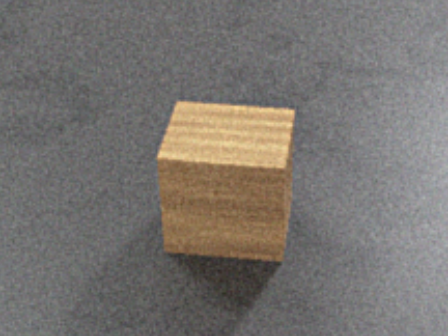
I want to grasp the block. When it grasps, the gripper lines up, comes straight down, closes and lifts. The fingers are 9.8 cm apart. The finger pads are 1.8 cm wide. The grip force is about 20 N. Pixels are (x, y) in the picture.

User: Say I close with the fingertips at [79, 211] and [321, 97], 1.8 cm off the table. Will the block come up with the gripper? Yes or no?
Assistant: No
